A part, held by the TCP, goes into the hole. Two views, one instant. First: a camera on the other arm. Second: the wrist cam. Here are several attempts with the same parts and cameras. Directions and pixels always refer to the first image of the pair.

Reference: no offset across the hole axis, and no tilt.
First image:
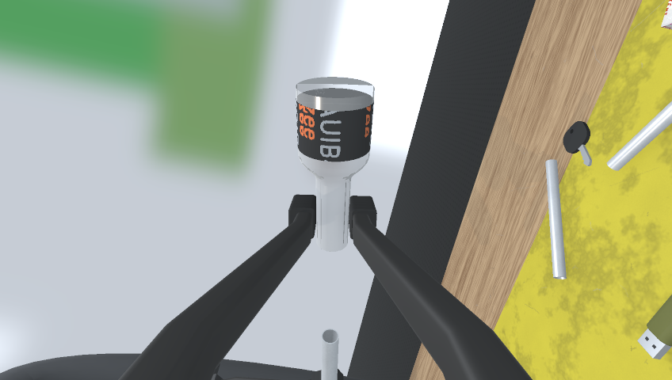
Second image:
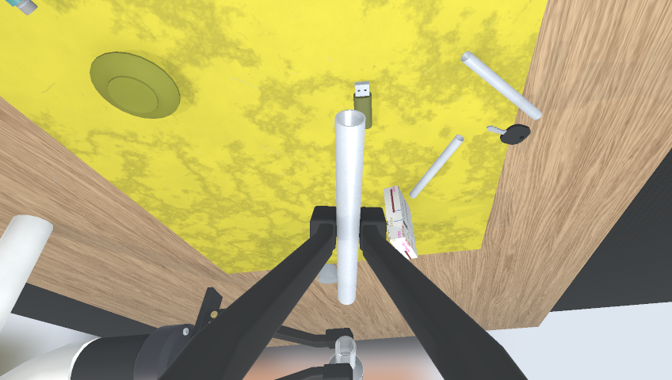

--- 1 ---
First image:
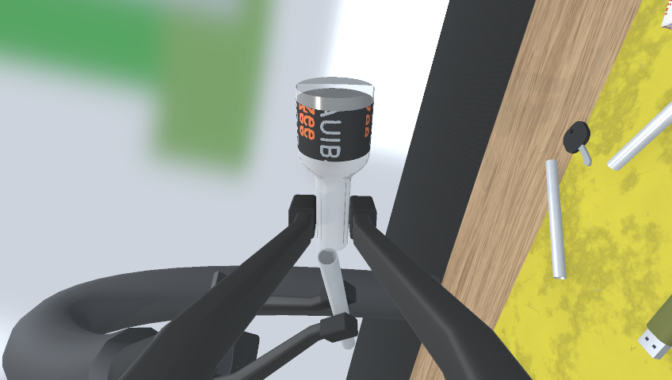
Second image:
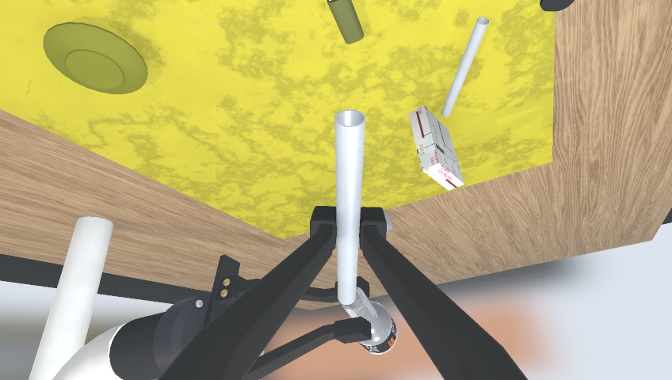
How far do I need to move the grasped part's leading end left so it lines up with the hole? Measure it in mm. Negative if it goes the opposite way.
-1.9

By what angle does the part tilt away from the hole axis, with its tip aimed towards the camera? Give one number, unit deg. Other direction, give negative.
16
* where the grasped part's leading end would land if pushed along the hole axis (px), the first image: (327, 243)
